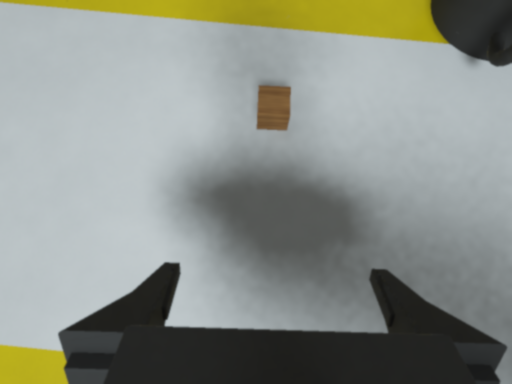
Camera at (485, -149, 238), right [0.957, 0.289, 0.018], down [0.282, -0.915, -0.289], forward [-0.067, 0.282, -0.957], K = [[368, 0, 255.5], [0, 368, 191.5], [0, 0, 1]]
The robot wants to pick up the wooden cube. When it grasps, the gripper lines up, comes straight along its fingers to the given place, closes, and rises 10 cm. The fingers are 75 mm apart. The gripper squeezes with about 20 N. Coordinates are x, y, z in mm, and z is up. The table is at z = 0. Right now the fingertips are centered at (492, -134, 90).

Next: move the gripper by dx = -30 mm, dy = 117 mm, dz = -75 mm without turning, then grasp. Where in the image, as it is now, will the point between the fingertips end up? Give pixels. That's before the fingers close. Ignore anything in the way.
(273, 101)

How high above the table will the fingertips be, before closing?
15 mm

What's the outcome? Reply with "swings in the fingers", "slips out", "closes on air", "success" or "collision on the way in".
success

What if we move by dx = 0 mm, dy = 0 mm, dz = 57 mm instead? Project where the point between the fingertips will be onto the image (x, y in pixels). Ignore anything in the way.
(291, 251)

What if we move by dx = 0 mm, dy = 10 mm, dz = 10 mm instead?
(284, 242)

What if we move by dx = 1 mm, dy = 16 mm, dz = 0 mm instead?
(287, 233)

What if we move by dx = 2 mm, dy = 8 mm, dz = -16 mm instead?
(282, 257)

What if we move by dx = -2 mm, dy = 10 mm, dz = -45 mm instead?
(271, 258)

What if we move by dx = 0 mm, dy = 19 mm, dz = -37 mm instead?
(280, 240)

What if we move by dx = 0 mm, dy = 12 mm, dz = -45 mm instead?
(275, 255)
